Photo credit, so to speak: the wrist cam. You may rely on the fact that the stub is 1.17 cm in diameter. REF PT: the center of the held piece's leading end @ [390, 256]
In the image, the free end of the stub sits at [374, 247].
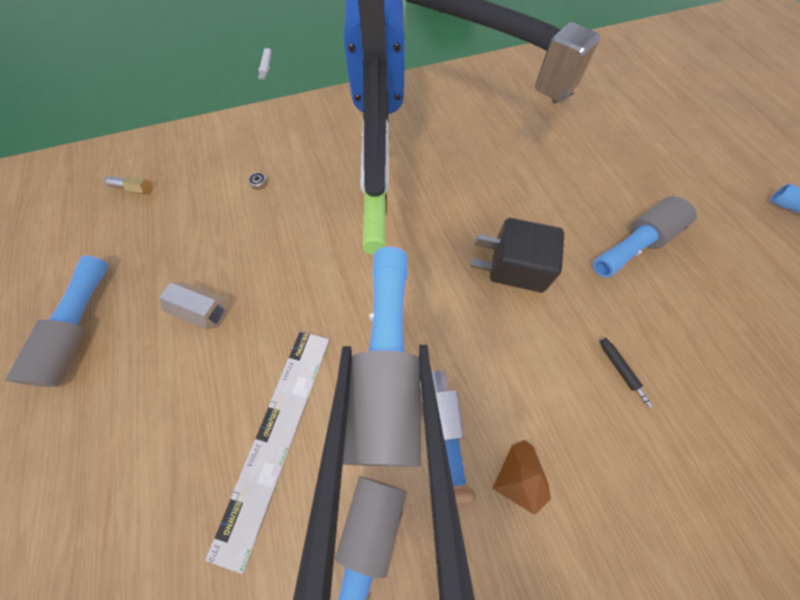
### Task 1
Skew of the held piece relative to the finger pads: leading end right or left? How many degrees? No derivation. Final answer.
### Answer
Right, 2.9°
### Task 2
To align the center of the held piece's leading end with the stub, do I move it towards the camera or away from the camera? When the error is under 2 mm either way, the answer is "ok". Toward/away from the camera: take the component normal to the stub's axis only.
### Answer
Towards
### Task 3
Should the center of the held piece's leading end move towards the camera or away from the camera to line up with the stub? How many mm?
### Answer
Towards, 5 mm
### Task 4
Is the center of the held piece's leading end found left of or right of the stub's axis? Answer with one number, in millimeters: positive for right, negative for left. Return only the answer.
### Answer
9
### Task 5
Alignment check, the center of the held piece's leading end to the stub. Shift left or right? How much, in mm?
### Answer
Left, 9 mm
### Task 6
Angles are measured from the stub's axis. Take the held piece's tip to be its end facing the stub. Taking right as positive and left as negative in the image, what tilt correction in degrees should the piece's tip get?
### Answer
-2.8°
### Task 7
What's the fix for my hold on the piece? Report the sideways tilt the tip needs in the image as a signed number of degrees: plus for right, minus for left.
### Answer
-2.8°
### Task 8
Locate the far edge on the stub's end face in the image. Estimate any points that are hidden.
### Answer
[374, 254]
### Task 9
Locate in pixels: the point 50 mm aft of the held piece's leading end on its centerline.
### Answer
[386, 347]
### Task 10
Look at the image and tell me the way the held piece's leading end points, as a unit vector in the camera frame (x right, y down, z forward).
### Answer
[0.02, -0.88, 0.47]
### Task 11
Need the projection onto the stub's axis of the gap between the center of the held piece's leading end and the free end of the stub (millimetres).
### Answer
2 mm
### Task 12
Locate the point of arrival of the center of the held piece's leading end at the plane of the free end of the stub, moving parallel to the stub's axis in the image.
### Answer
[390, 253]
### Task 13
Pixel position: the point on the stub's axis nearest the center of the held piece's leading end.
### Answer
[374, 250]
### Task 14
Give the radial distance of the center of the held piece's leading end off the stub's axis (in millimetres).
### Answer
10 mm
